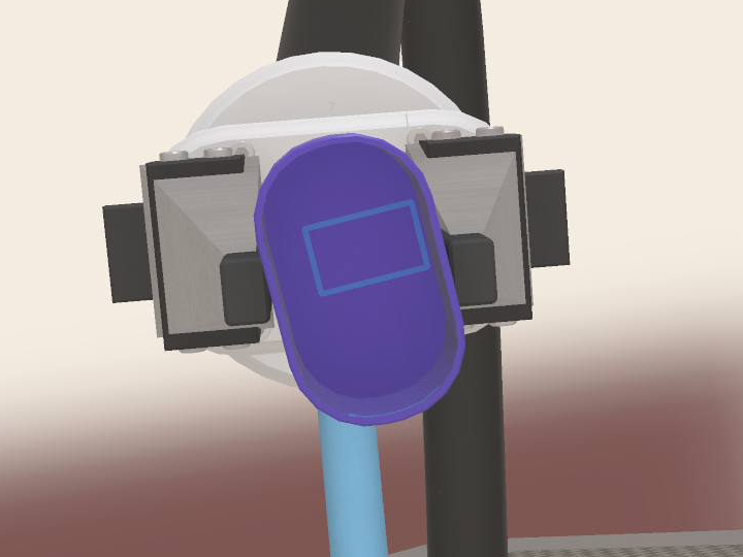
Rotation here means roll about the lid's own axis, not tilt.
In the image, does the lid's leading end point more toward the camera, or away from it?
toward
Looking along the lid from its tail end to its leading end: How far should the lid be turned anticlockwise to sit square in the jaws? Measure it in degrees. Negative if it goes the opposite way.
+10
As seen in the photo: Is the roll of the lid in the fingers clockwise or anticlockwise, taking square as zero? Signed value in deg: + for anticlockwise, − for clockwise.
+10
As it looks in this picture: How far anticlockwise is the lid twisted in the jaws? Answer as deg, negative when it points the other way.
+10
